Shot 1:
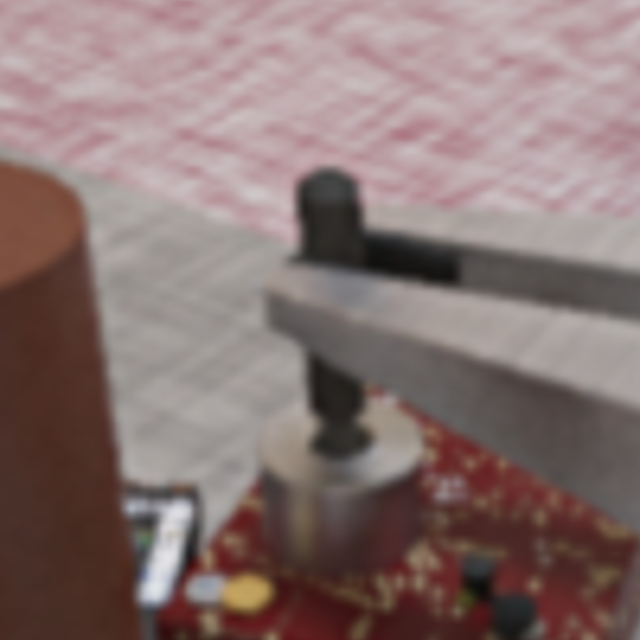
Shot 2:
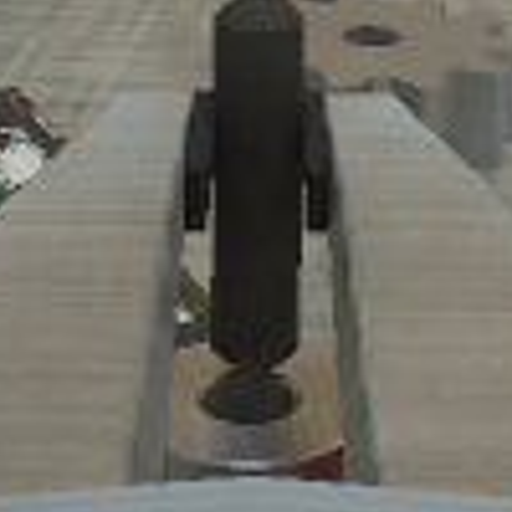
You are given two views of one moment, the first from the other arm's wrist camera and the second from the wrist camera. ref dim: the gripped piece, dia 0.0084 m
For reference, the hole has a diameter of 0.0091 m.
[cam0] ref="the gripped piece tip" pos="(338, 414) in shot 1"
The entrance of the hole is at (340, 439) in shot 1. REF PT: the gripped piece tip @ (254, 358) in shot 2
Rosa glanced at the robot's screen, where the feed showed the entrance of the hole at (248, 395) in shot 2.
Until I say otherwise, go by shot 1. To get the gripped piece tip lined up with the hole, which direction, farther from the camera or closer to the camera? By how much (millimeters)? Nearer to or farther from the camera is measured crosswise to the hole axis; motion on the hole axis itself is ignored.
closer, 1 mm

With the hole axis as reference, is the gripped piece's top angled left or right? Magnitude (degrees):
0°

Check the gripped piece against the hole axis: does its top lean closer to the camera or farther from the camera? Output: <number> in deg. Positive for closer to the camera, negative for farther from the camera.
1
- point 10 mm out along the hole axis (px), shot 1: (338, 376)
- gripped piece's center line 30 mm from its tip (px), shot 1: (329, 212)
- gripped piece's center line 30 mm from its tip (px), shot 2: (258, 53)
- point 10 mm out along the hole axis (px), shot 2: (251, 296)
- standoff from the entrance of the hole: 4 mm
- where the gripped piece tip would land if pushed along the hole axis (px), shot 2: (253, 392)
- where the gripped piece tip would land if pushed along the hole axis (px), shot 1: (339, 436)

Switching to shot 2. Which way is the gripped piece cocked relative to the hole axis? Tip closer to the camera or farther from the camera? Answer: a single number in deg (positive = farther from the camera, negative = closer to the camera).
0
